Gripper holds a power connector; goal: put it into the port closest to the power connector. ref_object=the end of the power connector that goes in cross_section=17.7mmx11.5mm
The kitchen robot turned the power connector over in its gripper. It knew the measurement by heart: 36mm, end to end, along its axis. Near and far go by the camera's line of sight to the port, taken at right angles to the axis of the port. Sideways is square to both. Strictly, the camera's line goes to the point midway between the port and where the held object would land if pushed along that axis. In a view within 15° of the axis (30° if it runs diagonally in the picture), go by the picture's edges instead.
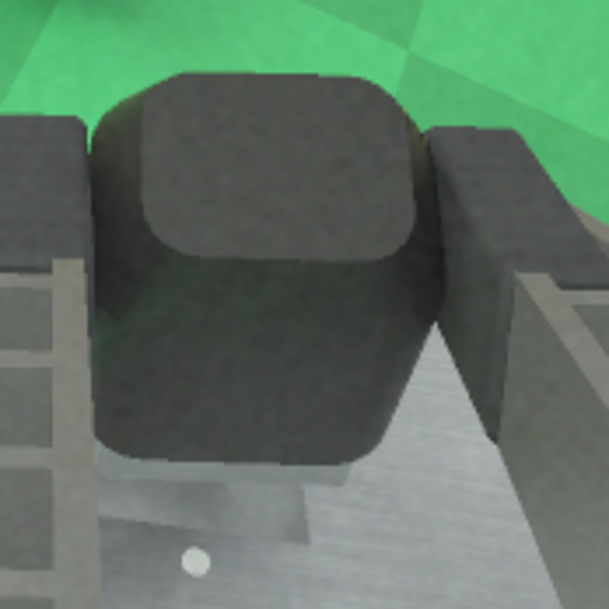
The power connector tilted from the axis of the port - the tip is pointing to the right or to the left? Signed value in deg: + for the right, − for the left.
7
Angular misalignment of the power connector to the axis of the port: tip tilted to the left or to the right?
right
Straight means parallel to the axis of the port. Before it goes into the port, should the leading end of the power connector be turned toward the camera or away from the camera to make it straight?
toward
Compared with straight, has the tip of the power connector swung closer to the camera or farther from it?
farther
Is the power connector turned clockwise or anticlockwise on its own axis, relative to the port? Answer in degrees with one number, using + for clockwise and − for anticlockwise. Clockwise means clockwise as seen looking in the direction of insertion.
0
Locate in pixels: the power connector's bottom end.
(216, 407)
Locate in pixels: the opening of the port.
(187, 456)
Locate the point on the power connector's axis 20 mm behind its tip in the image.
(246, 285)
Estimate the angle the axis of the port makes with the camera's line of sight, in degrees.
38
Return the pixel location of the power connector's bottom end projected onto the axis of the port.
(216, 409)
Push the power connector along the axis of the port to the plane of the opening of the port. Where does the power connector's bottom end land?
(188, 455)
